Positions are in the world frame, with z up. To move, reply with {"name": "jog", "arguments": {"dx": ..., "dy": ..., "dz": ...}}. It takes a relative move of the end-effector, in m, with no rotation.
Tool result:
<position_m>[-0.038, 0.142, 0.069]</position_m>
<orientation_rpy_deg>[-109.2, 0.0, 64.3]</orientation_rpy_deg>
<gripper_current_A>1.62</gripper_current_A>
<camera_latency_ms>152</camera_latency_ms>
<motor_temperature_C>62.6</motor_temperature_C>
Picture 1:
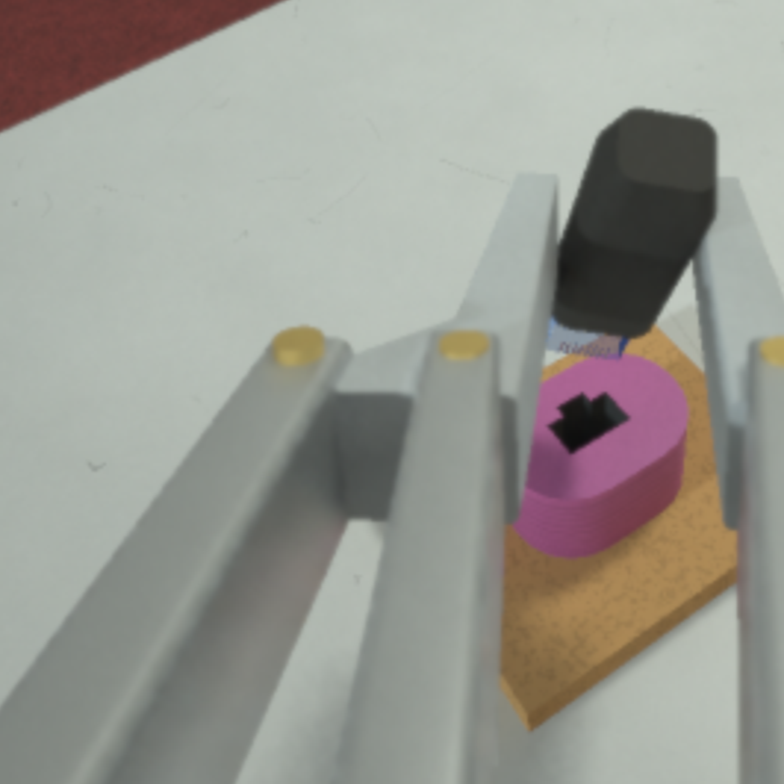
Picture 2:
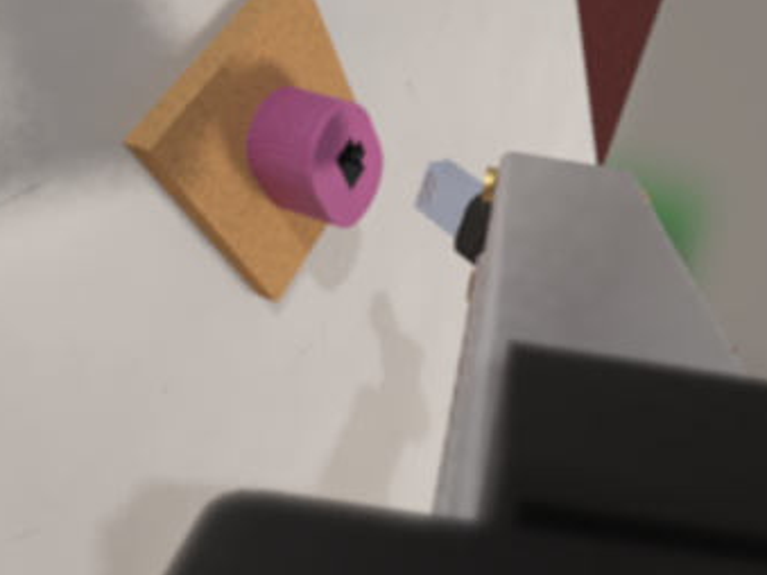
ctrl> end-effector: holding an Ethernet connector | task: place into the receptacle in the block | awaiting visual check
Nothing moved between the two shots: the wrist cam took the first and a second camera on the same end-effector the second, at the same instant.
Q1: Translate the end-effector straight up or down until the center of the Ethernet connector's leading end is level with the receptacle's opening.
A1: {"name": "jog", "arguments": {"dx": 0.000, "dy": 0.000, "dz": -0.020}}
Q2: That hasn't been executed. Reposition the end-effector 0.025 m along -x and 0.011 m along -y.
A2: {"name": "jog", "arguments": {"dx": -0.025, "dy": -0.011, "dz": 0.000}}
